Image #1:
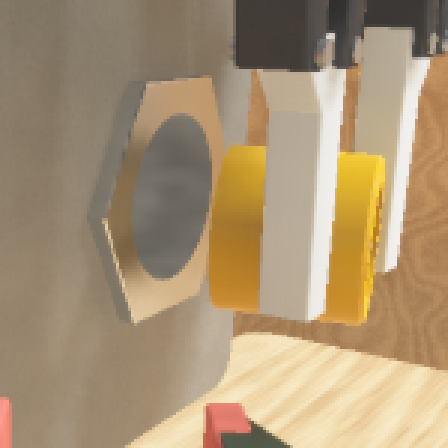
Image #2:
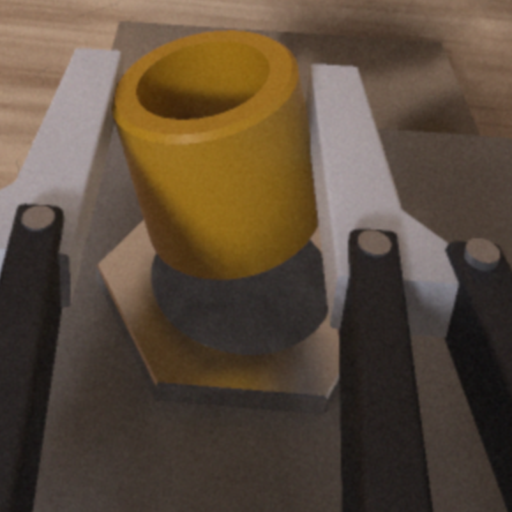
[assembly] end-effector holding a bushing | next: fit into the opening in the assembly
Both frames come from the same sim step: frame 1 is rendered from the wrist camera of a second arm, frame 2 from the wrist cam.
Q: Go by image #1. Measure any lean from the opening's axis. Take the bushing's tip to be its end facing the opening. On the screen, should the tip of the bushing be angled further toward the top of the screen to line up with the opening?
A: Yes
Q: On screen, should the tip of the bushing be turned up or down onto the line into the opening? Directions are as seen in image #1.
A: up
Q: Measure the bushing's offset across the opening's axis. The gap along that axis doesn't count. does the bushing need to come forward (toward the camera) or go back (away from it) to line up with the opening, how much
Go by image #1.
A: forward, 3.4 mm
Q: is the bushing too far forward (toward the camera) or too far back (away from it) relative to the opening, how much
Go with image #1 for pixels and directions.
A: too far back, 3.4 mm
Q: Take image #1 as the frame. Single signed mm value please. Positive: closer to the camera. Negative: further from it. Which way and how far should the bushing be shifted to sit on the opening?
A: 3.4
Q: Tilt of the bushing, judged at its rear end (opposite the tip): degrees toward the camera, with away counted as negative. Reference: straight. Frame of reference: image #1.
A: -14°
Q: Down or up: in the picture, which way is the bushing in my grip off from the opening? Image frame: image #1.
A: down
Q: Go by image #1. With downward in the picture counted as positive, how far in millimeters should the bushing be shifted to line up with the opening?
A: -4.7 mm
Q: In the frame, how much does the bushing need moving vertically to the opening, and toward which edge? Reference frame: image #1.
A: 4.7 mm, toward the top edge
